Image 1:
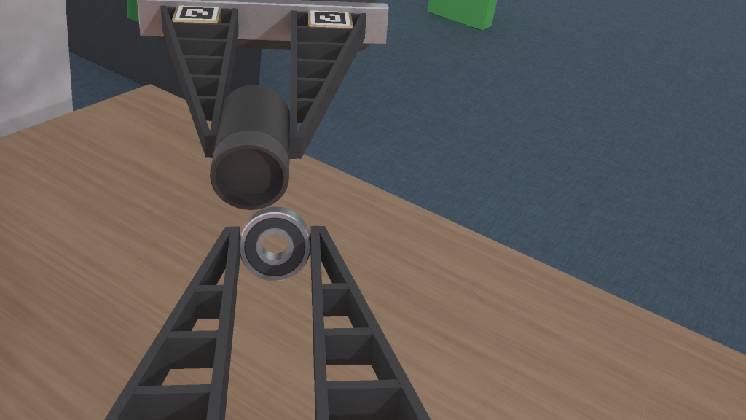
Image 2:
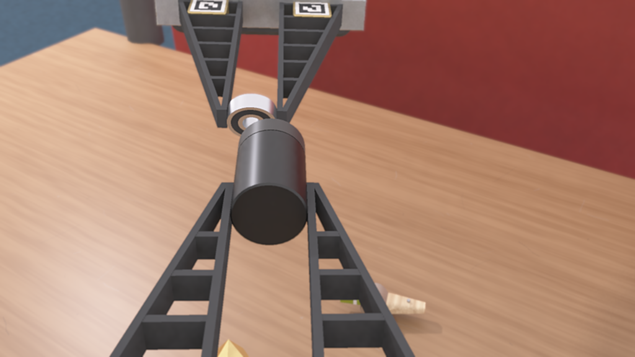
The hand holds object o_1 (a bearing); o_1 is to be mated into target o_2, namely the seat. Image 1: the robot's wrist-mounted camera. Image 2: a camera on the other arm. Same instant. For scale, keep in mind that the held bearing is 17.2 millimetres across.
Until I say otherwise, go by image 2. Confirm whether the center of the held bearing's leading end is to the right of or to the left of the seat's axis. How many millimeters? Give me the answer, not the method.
Left, 7.1 mm

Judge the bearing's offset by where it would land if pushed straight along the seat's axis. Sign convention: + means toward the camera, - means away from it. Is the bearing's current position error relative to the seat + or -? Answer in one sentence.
The error is -.

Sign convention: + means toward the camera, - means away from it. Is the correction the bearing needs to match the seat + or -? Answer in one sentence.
The correction is +.

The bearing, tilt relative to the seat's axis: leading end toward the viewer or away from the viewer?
Away

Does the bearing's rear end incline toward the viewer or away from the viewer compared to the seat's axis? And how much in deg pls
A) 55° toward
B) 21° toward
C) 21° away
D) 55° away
B
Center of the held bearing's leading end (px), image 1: (275, 240)
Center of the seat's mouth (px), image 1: (249, 178)
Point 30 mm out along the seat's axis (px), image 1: (243, 244)
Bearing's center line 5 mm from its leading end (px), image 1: (275, 245)
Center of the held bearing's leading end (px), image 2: (251, 123)
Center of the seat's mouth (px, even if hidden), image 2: (271, 147)
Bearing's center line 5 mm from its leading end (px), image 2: (252, 112)
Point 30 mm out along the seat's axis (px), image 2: (273, 104)
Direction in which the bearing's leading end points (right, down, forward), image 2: [0.01, 0.81, -0.59]
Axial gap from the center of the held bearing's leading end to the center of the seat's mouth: 22.9 mm
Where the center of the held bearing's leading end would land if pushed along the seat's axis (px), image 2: (248, 157)
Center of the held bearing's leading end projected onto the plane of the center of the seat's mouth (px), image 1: (277, 190)
